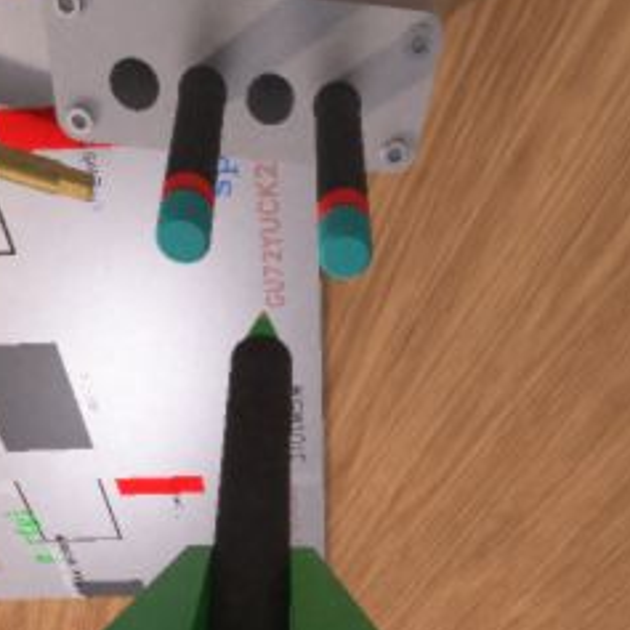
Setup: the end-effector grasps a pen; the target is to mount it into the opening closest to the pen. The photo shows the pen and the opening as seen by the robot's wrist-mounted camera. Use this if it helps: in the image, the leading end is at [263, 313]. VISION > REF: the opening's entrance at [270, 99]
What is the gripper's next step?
Tilt the pen's rear end 6° to the far side, pivoting on its leading end. Move the pen 3.1 mm to the near side. Then guide it straight in.
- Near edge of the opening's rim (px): [271, 73]
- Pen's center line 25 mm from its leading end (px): [259, 398]
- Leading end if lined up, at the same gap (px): [263, 298]
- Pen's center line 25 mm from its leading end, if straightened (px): [260, 410]
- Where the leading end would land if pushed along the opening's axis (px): [270, 114]
